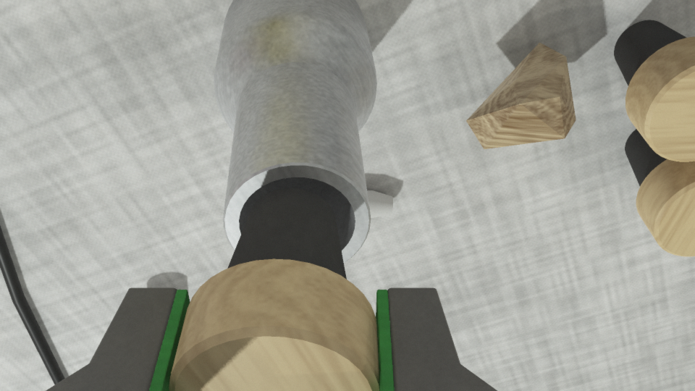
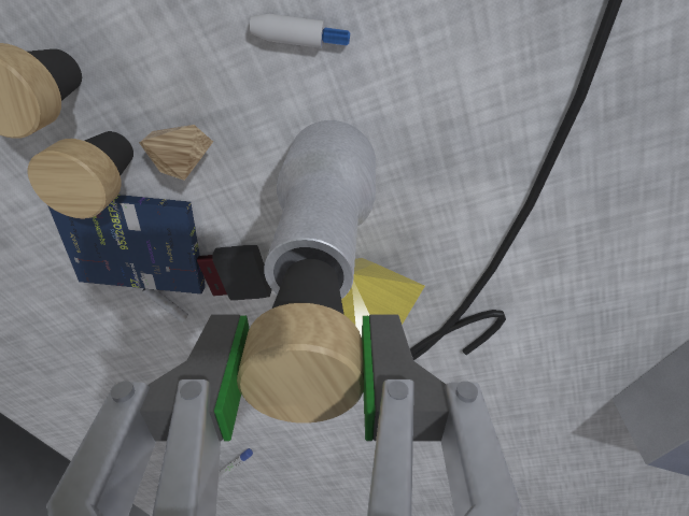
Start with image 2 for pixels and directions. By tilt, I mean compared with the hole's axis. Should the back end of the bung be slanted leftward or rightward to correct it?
It should be slanted leftward.

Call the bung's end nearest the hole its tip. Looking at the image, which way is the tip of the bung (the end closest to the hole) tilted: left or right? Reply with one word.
left

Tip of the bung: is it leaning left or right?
Left.

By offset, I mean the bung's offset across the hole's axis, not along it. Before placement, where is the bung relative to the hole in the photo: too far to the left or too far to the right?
It's too far to the right.

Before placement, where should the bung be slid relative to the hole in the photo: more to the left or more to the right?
It should be slid more to the left.

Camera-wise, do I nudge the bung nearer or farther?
nearer
